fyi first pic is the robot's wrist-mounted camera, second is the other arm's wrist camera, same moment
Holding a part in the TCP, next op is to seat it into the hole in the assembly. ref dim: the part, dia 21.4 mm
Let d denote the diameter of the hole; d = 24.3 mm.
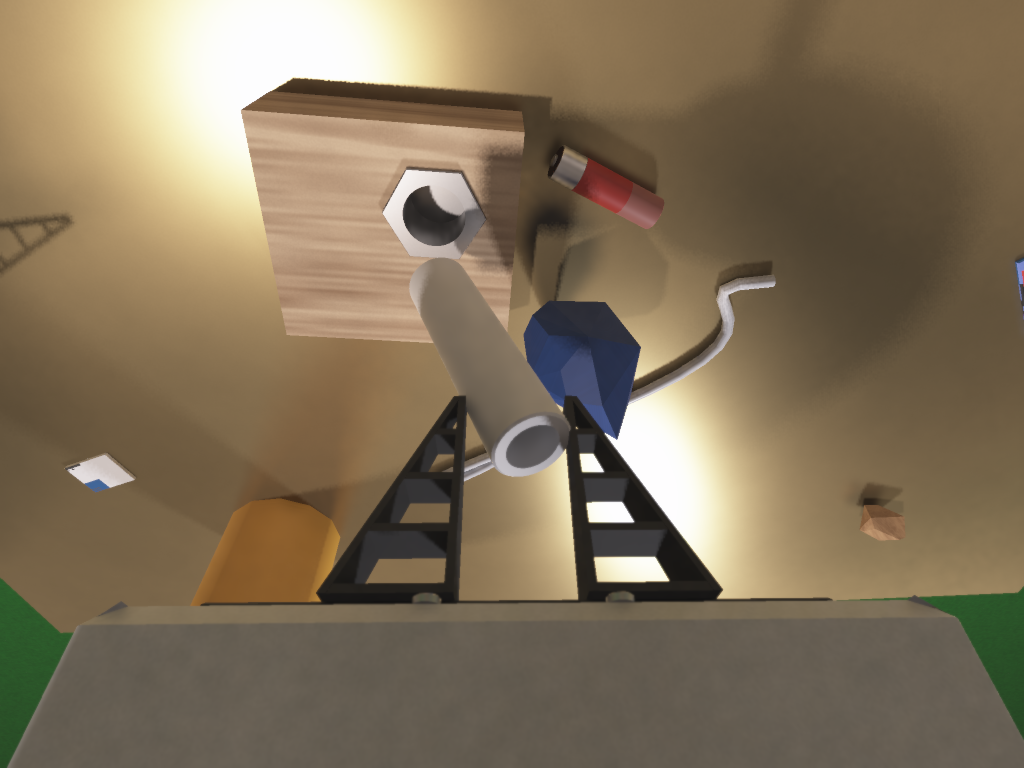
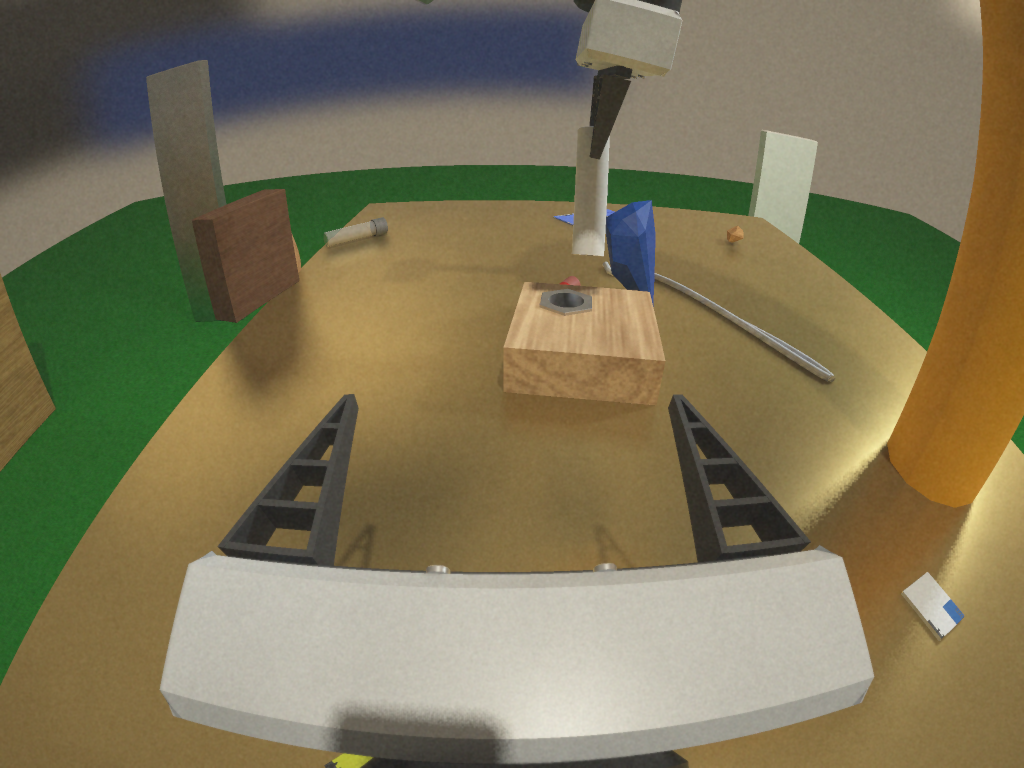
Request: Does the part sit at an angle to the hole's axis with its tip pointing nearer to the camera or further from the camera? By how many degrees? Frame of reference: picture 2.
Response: nearer, 20 degrees
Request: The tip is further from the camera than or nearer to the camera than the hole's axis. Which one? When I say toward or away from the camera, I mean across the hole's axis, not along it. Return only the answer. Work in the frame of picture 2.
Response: further
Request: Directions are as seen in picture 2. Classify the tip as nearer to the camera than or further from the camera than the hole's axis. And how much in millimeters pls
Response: further, 4.5 mm
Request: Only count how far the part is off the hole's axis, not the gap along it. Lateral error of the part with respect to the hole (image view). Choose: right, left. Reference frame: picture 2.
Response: Right
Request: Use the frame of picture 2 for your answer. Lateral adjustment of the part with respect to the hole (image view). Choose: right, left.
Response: Left
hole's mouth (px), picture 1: (434, 216)
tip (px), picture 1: (438, 285)
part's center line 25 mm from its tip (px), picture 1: (459, 321)
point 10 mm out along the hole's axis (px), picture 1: (431, 227)
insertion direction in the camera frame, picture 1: [-0.02, -0.62, 0.78]
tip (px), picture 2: (587, 255)
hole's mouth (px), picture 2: (566, 299)
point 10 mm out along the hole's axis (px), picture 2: (567, 286)
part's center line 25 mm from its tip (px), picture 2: (589, 217)
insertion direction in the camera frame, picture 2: [-0.01, 0.83, 0.56]
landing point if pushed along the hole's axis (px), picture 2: (584, 298)
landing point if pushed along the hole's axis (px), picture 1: (445, 247)
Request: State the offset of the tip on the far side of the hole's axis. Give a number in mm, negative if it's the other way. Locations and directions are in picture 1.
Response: 11.1
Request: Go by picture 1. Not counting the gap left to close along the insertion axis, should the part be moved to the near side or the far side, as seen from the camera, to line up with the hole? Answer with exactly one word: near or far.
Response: near
